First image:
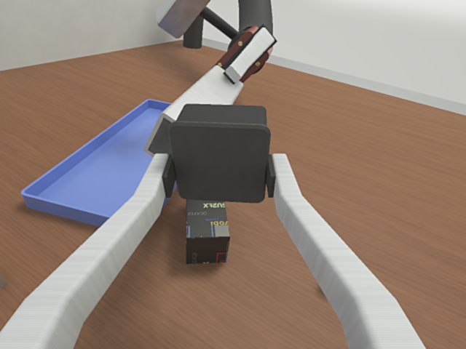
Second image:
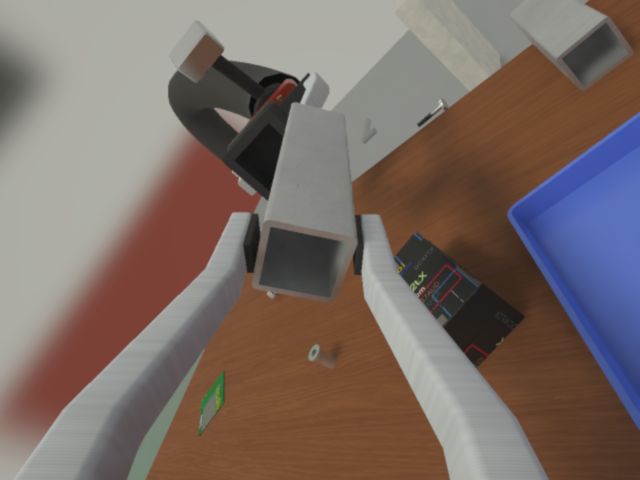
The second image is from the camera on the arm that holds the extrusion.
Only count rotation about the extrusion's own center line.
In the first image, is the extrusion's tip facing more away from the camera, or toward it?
Toward
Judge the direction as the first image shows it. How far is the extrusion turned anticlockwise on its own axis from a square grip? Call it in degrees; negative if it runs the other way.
13
